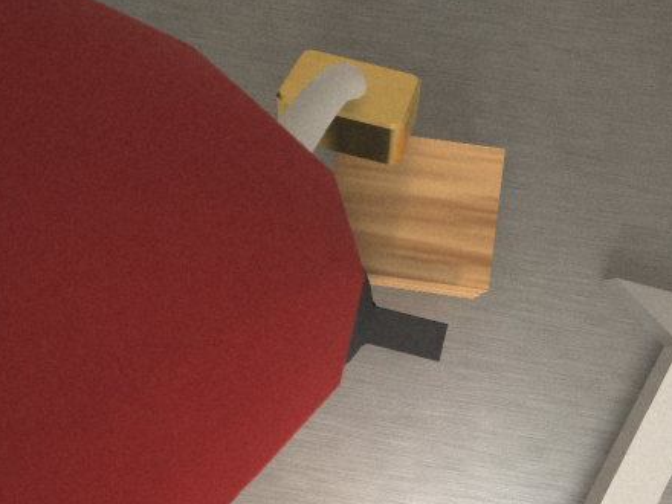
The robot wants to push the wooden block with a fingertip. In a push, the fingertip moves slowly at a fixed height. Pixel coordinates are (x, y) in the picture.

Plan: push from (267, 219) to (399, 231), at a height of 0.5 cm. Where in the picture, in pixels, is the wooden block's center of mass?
(414, 222)

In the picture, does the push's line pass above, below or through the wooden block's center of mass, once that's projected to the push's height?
Through it

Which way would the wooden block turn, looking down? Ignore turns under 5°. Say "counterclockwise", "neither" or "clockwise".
neither
